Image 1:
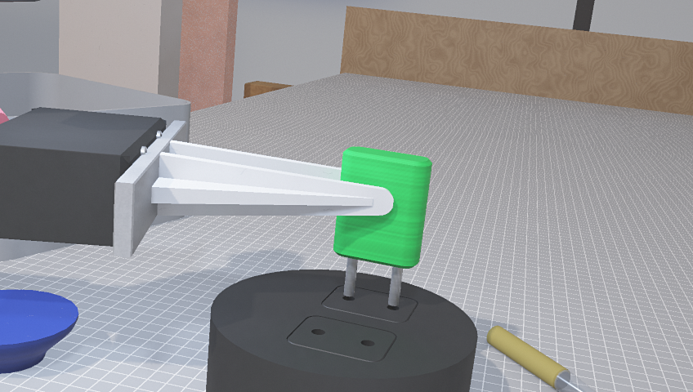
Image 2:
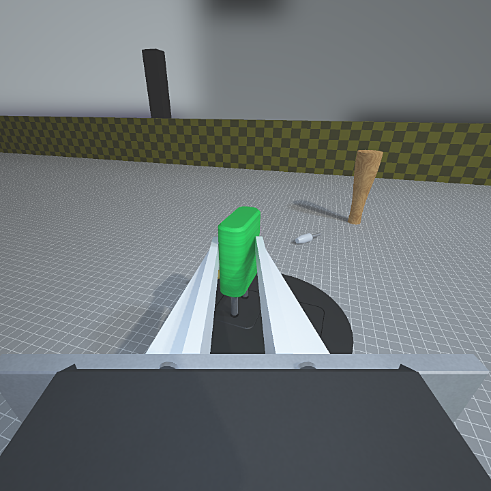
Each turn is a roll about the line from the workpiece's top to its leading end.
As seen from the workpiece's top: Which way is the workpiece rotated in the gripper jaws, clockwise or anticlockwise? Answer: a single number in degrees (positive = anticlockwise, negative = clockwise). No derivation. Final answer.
-21.5
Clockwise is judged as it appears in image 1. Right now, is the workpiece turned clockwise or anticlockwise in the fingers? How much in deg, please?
clockwise, 21.5 degrees
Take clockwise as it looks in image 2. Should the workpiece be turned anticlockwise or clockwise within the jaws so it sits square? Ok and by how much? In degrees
anticlockwise, 21.5 degrees
